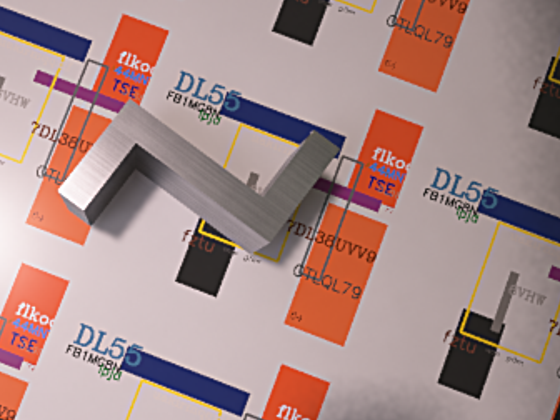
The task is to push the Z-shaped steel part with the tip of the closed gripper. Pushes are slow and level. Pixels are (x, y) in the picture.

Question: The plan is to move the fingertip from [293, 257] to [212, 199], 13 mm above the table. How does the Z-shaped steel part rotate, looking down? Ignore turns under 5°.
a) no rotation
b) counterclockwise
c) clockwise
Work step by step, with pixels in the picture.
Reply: In the picture, it goes mostly left.
The center of mass is at [194, 181].
The push's line passes through the center of mass.
Pushing left, through the center of mass, slides it with almost no turn.
Answer: a
